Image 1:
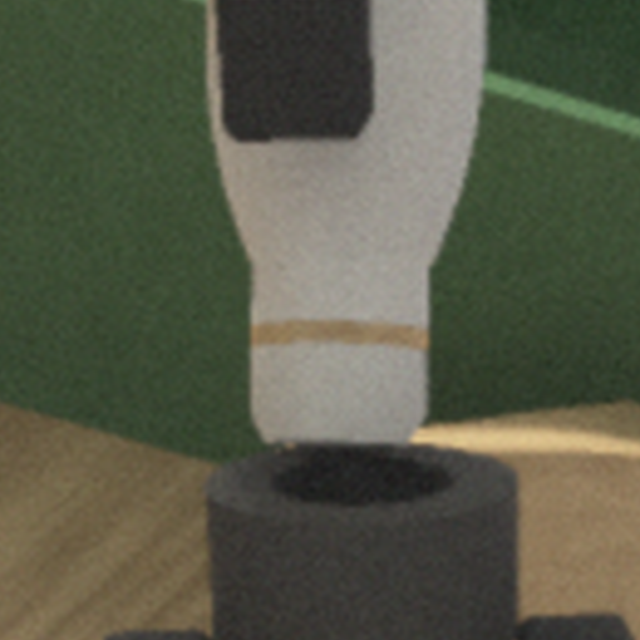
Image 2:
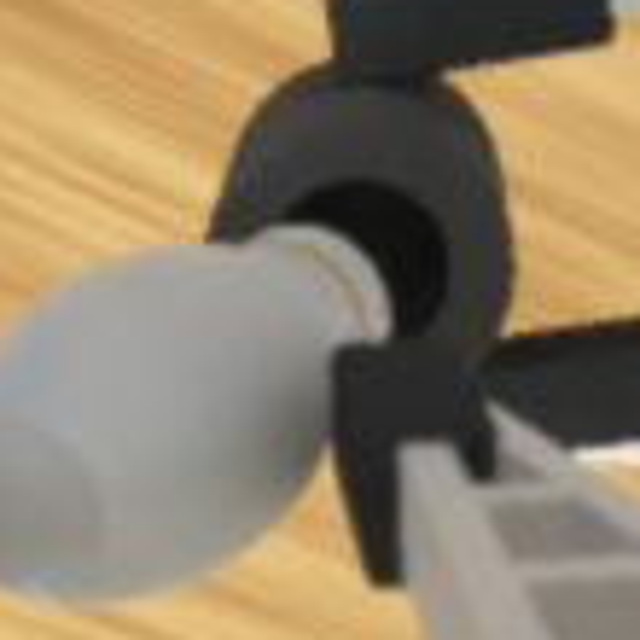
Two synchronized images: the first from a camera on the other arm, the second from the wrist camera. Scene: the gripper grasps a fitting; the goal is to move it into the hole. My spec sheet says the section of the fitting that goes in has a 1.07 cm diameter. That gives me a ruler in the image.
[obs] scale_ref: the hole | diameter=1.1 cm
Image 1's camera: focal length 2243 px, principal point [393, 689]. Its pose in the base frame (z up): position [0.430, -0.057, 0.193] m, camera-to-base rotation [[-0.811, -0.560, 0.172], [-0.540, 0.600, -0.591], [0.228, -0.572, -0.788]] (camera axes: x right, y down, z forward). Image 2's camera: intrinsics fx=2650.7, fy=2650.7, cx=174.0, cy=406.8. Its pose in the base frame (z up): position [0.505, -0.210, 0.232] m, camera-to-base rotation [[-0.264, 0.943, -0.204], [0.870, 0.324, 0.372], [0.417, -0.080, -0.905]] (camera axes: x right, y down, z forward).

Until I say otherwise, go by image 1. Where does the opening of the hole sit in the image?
[362, 480]
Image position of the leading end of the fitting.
[337, 445]
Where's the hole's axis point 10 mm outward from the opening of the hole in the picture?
[358, 315]
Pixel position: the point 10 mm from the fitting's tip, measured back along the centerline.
[340, 280]
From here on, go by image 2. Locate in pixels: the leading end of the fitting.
[313, 306]
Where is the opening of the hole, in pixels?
[358, 269]
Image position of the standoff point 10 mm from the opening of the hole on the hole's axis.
[354, 309]
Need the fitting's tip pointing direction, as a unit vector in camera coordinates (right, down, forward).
[0.38, -0.26, 0.89]
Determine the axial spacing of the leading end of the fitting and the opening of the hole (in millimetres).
1.5
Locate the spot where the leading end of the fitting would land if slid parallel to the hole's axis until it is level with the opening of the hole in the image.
[314, 301]
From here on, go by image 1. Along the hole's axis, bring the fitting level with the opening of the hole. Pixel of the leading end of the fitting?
[337, 468]
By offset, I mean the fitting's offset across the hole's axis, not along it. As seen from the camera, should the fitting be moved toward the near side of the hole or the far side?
near
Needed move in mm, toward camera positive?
2.9 mm
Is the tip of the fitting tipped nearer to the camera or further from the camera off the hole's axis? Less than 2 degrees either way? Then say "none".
nearer
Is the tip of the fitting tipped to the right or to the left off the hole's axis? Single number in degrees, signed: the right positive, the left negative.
-3
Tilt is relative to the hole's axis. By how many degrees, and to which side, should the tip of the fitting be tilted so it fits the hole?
3° to the right
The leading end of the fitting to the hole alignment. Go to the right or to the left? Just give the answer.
right
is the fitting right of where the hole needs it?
no
